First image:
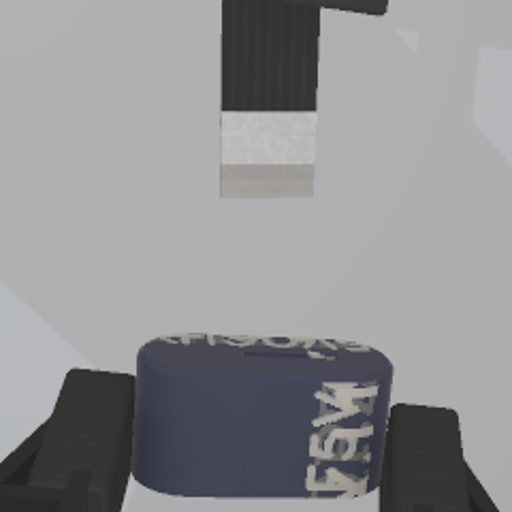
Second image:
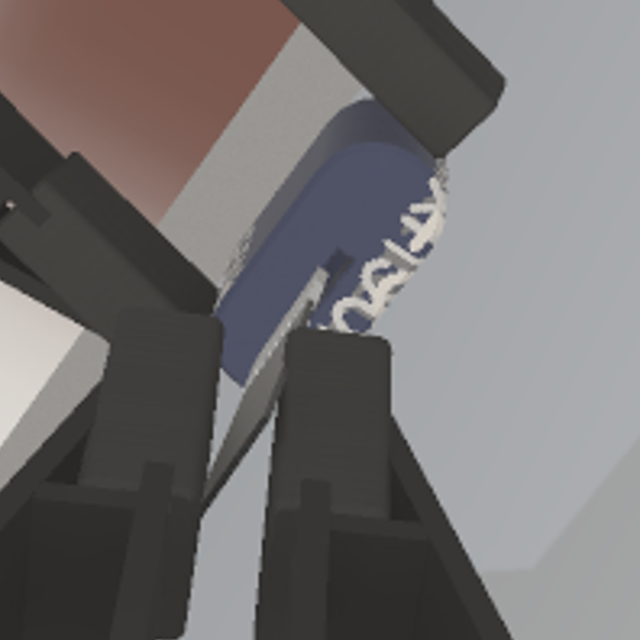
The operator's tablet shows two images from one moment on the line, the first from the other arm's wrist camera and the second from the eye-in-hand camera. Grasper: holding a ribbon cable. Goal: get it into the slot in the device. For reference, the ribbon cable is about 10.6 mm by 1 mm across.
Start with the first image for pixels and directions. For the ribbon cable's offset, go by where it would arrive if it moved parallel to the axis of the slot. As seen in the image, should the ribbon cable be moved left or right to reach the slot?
Right
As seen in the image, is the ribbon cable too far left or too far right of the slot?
Too far left
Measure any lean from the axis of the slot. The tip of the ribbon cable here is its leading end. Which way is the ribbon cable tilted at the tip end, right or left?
Right
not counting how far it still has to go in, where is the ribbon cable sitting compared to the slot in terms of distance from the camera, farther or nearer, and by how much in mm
nearer, 4.8 mm
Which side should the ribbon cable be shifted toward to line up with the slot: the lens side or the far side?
the far side
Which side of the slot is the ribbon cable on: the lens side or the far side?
the lens side
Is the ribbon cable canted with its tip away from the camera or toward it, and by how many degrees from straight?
Tip away from the camera, 6°
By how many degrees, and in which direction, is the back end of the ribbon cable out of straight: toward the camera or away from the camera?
6°, toward the camera
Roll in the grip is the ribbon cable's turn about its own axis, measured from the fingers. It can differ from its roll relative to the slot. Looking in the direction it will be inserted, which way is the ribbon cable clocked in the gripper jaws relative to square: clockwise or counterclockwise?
Clockwise
